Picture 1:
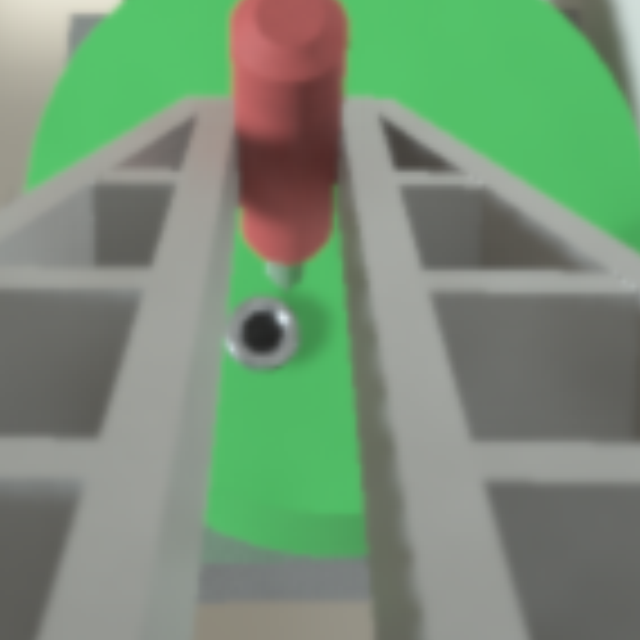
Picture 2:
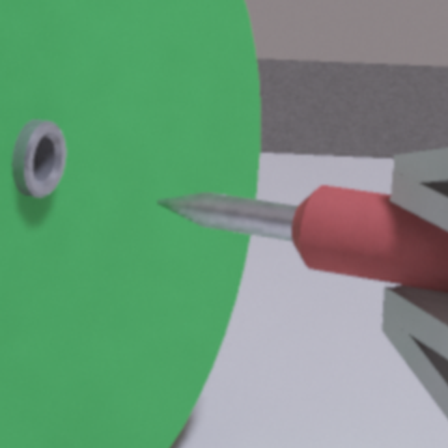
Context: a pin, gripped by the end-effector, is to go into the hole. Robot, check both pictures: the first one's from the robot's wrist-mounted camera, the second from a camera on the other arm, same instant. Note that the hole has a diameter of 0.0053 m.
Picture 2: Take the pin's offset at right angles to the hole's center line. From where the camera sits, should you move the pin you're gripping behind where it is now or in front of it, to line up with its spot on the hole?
In front
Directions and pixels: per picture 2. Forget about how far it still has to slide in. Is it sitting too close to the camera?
No
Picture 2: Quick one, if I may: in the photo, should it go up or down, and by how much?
Up, 2.8 mm
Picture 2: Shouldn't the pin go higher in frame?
Yes
